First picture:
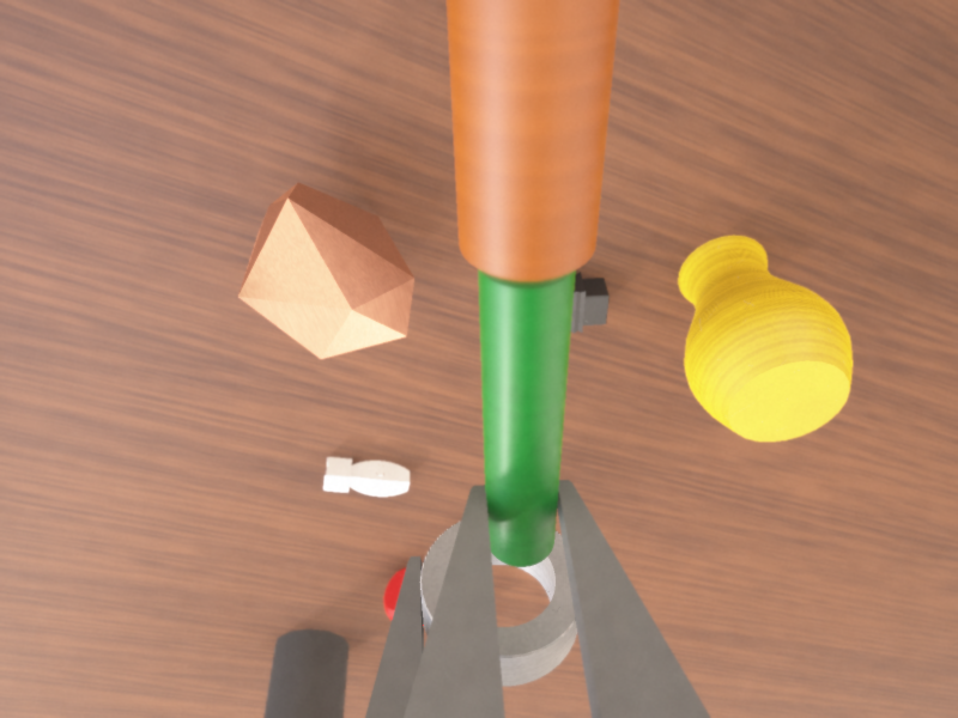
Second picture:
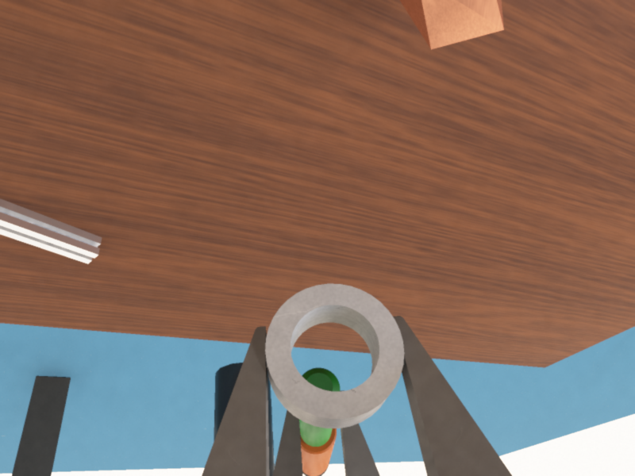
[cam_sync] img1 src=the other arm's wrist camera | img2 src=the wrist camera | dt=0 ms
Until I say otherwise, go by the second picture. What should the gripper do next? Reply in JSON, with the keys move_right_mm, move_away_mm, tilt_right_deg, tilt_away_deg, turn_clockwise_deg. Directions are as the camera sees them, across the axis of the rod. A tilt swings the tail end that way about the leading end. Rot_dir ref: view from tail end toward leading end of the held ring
{"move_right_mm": -2.4, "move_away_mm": -2.7, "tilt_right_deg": -2, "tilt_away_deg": 0, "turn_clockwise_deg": 0}
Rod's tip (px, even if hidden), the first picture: (520,544)
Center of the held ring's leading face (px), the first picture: (502,577)
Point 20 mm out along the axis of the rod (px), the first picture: (519,606)
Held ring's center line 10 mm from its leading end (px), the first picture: (500,606)
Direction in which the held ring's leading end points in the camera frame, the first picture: [0.01, -0.76, -0.65]
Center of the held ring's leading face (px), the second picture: (331,361)
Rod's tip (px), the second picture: (318,386)
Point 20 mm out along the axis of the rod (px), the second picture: (320,362)
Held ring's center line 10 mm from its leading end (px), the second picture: (334,346)
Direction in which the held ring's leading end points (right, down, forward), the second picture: [-0.05, 0.53, 0.85]
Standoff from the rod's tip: 13.3 mm
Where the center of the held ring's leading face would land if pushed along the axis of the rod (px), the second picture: (329,377)
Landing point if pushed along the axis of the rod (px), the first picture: (502,534)

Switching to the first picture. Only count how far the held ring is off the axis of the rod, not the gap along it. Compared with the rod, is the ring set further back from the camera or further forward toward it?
Further back

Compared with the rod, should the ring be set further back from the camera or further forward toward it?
Further forward
